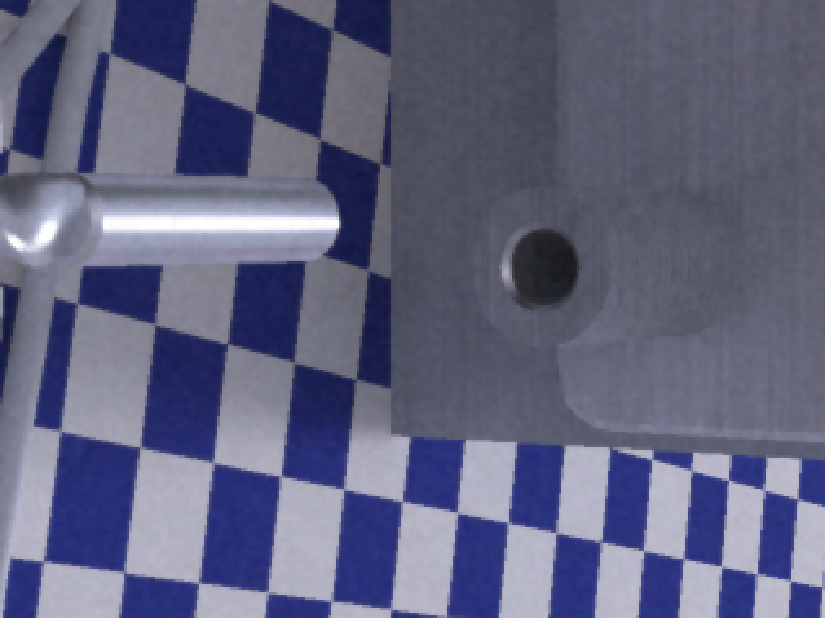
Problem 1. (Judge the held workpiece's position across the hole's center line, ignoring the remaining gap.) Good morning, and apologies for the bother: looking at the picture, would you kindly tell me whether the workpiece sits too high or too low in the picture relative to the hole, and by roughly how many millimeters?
Too high, by 3.8 mm

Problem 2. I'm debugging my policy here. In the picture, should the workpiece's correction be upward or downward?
Downward
